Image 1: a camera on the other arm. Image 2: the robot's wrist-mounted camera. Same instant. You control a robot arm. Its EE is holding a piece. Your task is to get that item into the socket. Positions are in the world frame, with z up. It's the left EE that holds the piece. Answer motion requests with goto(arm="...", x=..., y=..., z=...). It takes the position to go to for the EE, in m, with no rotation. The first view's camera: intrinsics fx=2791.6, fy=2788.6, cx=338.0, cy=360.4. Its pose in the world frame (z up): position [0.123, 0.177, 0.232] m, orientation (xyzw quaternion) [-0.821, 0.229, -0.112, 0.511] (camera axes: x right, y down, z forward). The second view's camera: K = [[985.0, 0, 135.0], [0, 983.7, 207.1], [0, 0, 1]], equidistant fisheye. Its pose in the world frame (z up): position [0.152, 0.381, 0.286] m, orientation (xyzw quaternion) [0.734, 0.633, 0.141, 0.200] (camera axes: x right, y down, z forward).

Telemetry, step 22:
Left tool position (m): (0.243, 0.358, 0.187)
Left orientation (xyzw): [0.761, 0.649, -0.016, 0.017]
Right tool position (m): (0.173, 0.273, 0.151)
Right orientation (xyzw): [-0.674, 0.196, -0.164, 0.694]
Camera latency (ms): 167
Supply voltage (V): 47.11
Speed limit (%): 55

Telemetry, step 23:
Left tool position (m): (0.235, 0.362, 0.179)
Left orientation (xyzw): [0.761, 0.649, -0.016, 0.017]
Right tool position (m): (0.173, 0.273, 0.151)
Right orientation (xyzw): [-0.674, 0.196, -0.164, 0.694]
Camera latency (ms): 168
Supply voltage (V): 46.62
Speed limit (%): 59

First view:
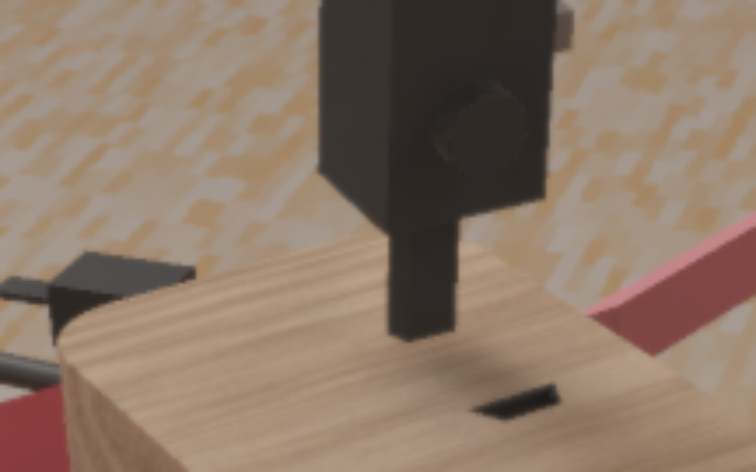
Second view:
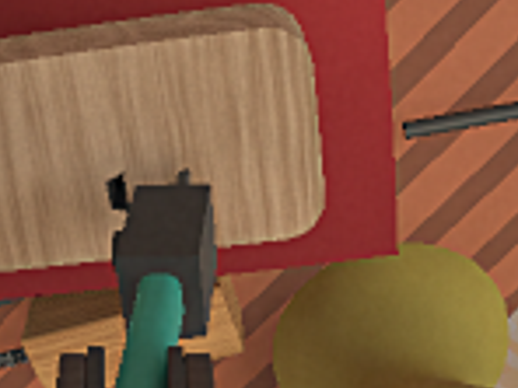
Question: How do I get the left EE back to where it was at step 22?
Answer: goto(arm="left", x=0.243, y=0.358, z=0.187)

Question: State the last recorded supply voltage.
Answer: 46.62 V

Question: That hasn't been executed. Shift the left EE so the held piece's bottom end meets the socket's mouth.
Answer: goto(arm="left", x=0.237, y=0.349, z=0.177)
